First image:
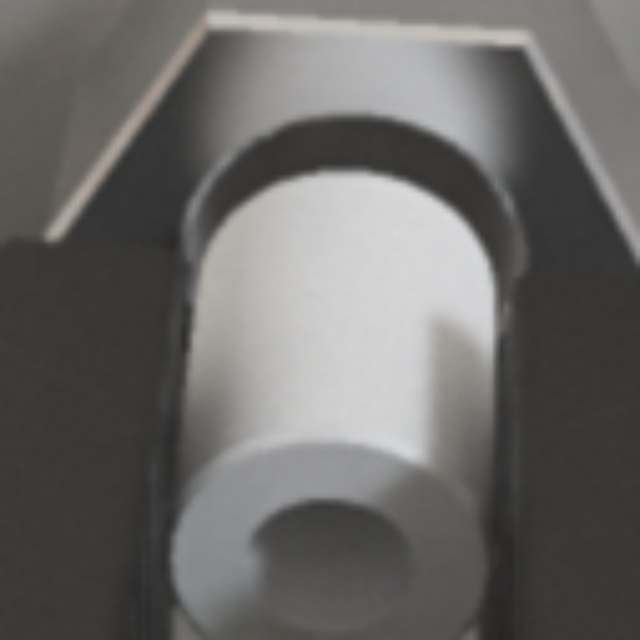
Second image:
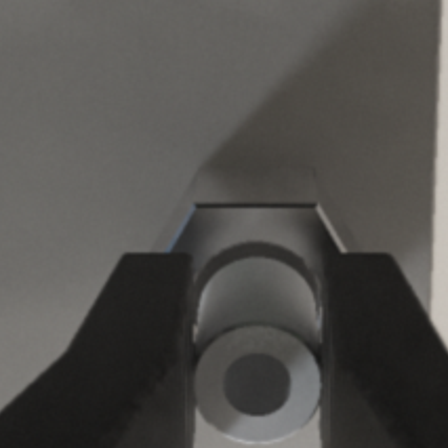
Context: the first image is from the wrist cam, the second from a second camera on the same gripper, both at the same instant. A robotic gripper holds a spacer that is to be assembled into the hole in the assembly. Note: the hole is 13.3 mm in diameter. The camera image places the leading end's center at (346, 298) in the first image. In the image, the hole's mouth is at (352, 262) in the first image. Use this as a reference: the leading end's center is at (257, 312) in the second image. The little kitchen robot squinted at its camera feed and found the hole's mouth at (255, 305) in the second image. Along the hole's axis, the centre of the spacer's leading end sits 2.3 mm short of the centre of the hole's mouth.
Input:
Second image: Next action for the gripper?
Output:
It's lined up and straight, so slide it straight in.
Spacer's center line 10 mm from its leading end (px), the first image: (336, 450)
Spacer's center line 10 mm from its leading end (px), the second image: (257, 353)
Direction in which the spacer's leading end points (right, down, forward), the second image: [0.02, -0.24, 0.97]
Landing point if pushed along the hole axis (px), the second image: (257, 304)
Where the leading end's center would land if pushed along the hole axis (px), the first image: (347, 266)
